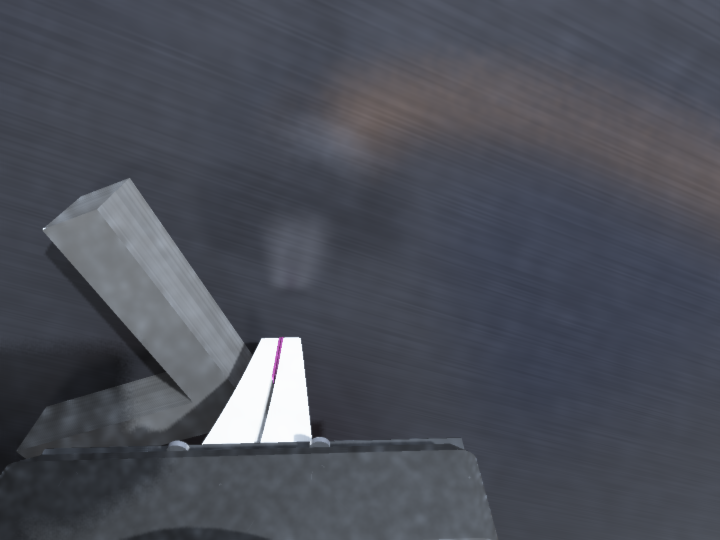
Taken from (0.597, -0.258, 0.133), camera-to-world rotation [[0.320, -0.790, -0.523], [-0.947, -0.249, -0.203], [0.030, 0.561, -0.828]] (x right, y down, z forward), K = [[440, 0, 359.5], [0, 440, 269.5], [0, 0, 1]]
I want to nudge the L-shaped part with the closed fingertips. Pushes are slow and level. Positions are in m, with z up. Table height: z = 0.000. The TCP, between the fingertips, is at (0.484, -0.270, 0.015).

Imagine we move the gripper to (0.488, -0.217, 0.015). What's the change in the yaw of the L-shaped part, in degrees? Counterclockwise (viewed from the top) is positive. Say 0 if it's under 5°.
22

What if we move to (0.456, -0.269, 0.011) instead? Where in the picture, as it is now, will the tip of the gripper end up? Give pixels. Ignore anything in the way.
(265, 383)
